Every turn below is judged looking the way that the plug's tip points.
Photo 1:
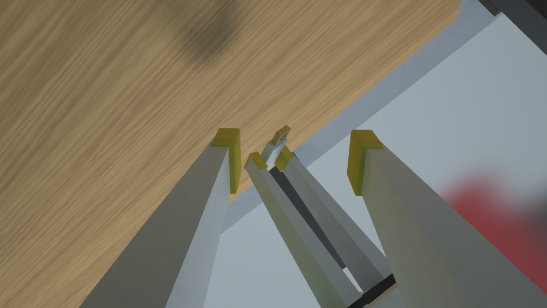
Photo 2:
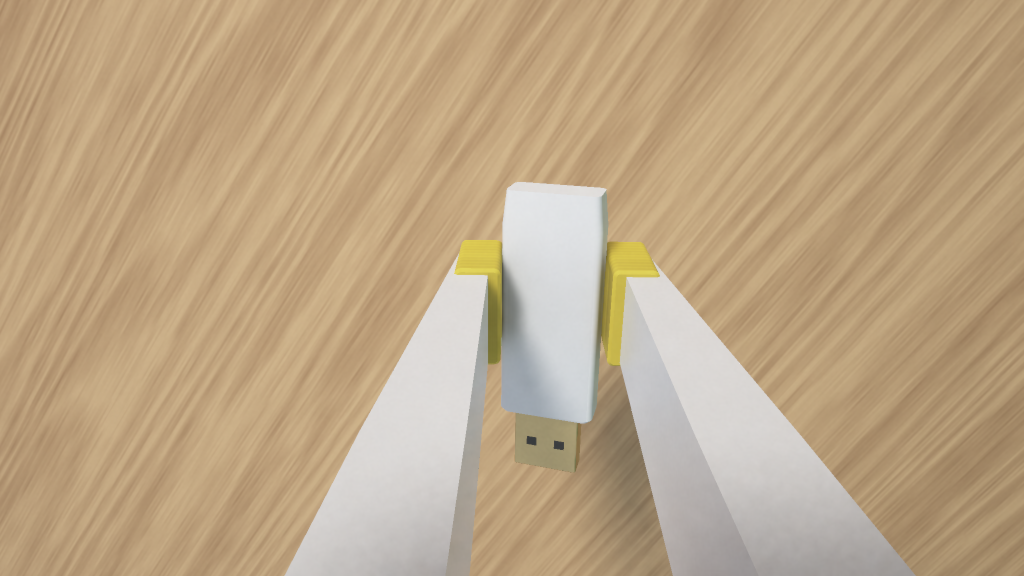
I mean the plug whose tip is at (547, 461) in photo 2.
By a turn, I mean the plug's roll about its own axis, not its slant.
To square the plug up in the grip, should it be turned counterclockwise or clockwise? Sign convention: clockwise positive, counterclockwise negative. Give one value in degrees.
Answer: -15
